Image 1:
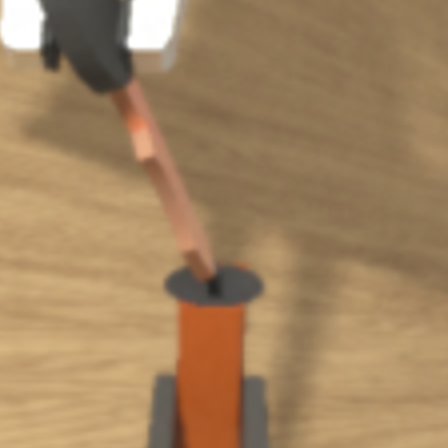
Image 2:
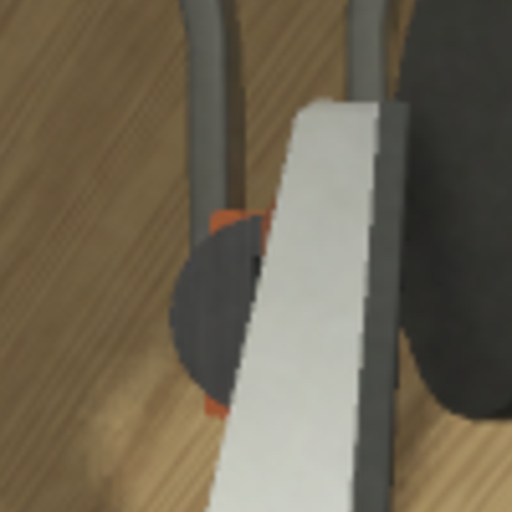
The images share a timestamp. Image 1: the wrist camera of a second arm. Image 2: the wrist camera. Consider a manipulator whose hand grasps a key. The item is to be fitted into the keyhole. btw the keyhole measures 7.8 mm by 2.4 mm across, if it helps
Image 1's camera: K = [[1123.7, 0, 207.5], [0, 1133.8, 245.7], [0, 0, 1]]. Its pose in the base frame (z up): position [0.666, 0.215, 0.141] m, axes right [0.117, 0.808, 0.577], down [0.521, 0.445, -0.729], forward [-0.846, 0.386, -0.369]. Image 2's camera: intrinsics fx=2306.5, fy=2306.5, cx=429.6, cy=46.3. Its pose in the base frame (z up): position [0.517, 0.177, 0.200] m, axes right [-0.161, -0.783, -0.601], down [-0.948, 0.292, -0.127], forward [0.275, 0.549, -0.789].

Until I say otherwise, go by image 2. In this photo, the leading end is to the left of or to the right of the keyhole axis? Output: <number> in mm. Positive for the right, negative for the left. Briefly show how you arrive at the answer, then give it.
Leading end at [276, 238], keyhole at [269, 315]
Gap along the axis ≈ 3.6 mm
Pushed straight in, it lands at [282, 241]
Its miss has a component of 12.3 px to the right
Scale that way ≈ 14.93 px/mm
Offset = 12.3 / 14.93 = 0.8 mm
So: 0.8
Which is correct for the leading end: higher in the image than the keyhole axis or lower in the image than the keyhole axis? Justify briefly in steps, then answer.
Leading end at [276, 238], keyhole at [269, 315]
Gap along the axis ≈ 3.6 mm
Pushed straight in, it lands at [282, 241]
Its miss has a component of 73.6 px toward the top of the picture
Scale that way ≈ 15.07 px/mm
Offset = 73.6 / 15.07 = 4.9 mm
So: higher
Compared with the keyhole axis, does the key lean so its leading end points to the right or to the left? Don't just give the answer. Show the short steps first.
Leading end at [276, 238]
30 mm back along its center line: [436, 183]
If it were straight, that would be at [208, 210]
The difference has a component of 223.2 px to the right
At about 18.86 px/mm, that's 223.2 / 18.86 = 11.8 mm
Its rear end leans asin(11.8 / 30) = 23° that way, so its leading end points to the left
So: left
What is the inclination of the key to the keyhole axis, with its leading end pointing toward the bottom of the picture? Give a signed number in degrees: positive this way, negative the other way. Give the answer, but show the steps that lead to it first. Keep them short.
Leading end at [276, 238]
30 mm back along its center line: [436, 183]
If it were straight, that would be at [208, 210]
The difference has a component of 29.4 px toward the top of the picture
At about 18.93 px/mm, that's 29.4 / 18.93 = 1.6 mm
Its rear end leans asin(1.6 / 30) = 3° that way, so its leading end points toward the bottom of the picture
So: 3
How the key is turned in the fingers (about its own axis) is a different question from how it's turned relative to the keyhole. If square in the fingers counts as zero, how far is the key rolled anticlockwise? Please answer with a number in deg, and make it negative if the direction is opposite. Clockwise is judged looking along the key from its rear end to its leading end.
2
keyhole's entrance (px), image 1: [214, 284]
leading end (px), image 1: [206, 275]
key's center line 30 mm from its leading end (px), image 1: [109, 57]
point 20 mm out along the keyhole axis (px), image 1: [218, 137]
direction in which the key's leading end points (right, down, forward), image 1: [0.37, 0.84, 0.40]
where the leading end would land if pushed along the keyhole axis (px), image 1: [206, 300]
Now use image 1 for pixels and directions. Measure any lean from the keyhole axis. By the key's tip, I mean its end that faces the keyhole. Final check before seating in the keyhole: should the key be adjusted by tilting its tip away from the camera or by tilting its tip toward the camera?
It should be adjusted by tilting its tip 2° toward the camera.
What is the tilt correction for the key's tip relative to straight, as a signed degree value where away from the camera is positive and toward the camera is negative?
-2°
